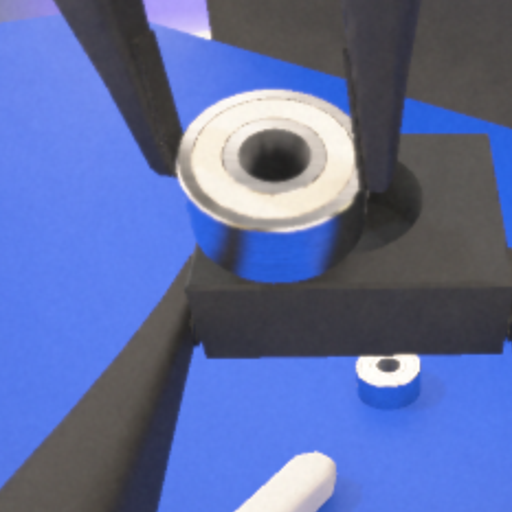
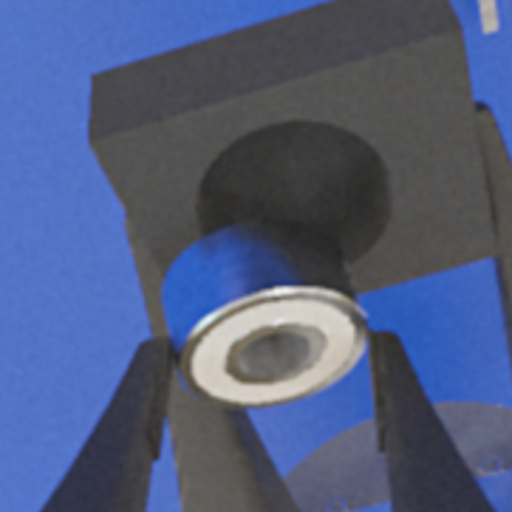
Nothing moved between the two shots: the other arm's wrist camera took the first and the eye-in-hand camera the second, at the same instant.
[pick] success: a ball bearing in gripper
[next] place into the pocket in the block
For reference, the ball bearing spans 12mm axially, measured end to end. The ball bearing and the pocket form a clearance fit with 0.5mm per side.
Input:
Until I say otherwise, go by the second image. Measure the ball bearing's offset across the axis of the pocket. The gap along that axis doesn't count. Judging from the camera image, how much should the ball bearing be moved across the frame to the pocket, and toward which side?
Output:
7 mm toward the right

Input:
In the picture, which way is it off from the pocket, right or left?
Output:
left

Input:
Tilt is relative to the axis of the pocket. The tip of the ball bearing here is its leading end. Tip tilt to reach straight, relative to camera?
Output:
9° away from the camera.

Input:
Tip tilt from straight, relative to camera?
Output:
9° toward the camera.

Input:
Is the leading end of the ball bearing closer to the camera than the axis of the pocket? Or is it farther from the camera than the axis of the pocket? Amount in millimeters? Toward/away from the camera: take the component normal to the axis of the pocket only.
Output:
9 mm farther

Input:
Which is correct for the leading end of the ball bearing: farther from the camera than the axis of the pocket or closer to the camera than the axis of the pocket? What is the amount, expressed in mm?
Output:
9 mm farther

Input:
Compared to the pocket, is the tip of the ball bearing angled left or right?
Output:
Left.

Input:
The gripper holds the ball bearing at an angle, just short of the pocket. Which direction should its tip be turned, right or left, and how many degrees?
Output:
Right, 6 degrees

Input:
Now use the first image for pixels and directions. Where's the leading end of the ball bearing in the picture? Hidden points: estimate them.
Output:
(279, 210)

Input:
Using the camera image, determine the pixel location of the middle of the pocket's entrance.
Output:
(340, 197)

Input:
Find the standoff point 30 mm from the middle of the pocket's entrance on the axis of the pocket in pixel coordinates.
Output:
(326, 12)

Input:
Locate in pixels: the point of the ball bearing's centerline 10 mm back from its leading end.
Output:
(275, 163)

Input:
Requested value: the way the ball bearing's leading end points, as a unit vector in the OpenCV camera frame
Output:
[-0.11, 0.53, 0.84]

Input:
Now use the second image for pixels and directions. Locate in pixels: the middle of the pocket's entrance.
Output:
(296, 207)

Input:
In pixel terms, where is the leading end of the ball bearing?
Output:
(255, 285)

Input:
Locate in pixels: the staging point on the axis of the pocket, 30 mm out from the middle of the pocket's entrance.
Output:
(329, 377)

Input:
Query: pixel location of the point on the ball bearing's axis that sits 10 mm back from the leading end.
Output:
(272, 344)

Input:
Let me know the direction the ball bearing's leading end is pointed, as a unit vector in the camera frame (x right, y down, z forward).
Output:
[-0.27, -0.80, 0.53]

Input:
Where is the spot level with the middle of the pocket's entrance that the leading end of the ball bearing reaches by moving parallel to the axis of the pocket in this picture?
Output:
(253, 266)

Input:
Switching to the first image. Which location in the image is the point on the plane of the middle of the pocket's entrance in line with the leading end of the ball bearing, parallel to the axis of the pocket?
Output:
(282, 230)

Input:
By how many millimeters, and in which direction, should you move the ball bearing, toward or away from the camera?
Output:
6 mm away from the camera

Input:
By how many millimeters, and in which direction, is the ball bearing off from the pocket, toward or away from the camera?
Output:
6 mm toward the camera
